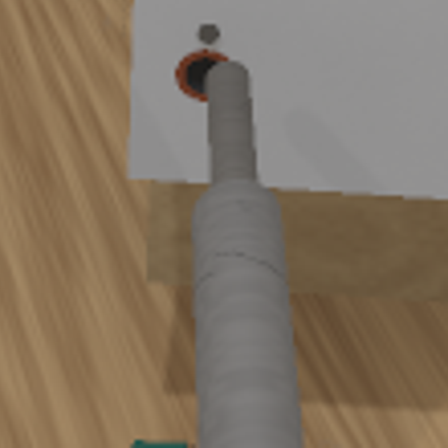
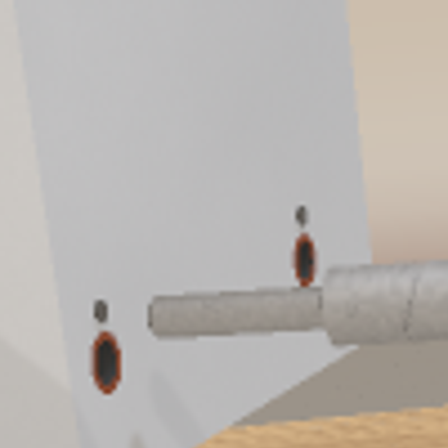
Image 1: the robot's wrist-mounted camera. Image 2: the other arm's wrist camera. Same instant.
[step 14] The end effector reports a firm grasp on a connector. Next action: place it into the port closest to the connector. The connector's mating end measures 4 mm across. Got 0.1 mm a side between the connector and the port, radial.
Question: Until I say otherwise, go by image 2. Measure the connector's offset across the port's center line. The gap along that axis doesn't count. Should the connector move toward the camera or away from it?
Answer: toward
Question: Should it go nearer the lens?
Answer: Yes
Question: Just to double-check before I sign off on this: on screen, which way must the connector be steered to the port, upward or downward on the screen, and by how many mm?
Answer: Downward, 4.2 mm
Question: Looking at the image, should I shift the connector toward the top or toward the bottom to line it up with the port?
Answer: Shift it toward the bottom of the image.
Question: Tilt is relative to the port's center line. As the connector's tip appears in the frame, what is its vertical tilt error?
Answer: Tip tilted down
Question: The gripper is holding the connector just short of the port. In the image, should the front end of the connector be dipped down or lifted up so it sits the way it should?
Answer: up
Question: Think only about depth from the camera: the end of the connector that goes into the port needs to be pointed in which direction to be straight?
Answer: Away from the camera
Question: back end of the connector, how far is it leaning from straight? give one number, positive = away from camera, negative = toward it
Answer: +6°
